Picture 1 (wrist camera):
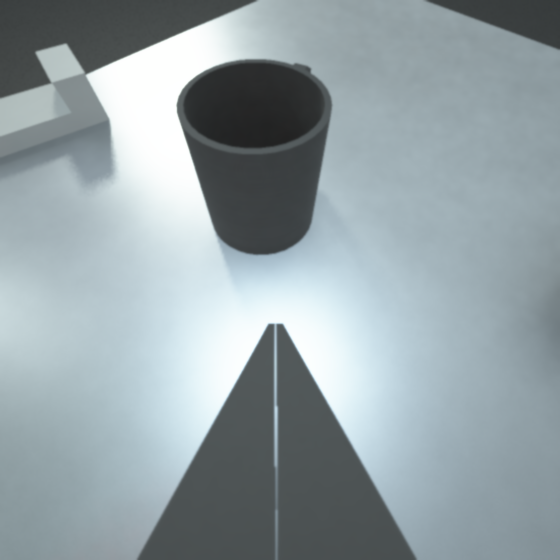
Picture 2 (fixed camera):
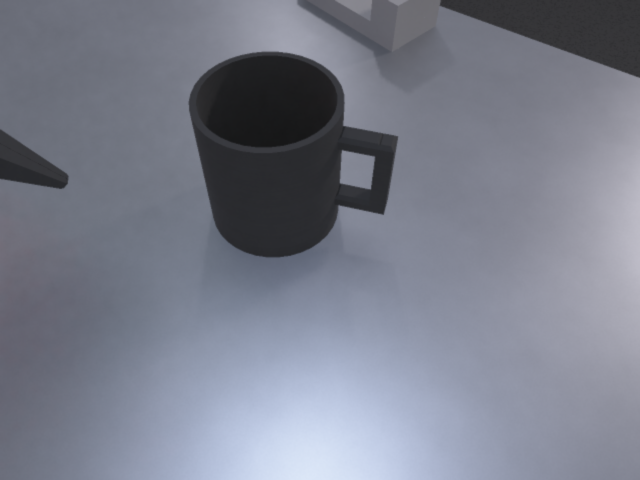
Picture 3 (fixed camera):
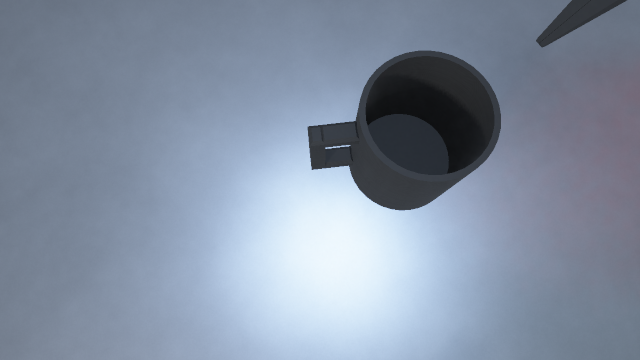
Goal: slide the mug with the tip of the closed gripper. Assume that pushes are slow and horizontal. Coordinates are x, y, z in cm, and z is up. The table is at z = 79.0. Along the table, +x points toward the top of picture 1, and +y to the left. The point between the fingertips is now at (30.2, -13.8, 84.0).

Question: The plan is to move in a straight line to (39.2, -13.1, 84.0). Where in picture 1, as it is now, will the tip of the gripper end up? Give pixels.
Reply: (264, 172)

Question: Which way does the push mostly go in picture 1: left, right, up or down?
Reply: up

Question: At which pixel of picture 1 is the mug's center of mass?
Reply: (263, 169)

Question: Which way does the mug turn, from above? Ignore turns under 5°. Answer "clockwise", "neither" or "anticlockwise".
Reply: neither
